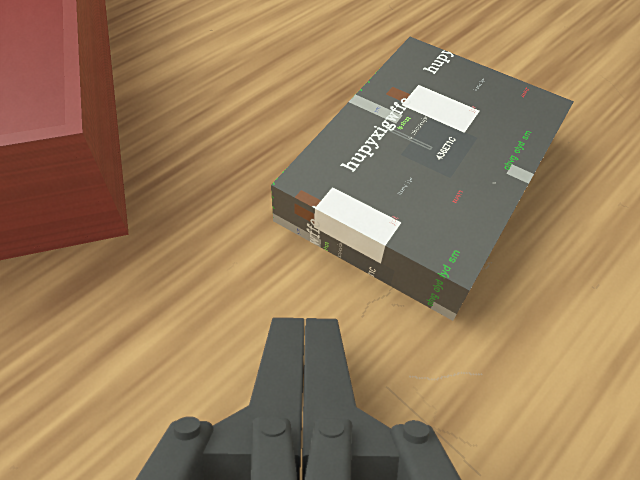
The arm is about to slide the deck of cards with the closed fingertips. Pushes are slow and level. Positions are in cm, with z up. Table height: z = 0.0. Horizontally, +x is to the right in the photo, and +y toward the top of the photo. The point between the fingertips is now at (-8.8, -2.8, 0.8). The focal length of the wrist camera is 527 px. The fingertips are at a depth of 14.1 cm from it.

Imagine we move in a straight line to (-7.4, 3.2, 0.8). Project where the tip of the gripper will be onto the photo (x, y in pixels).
(348, 171)

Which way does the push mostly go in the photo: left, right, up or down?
up

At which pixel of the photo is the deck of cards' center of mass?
(428, 159)

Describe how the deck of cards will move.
It slides, and turns clockwise by about 20° (seen from above).

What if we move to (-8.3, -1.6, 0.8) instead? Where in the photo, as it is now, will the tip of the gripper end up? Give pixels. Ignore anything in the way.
(325, 299)

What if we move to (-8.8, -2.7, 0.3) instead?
(304, 341)

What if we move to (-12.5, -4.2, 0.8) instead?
(157, 387)

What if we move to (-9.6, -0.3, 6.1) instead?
(270, 123)

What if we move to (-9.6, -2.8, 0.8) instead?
(276, 337)
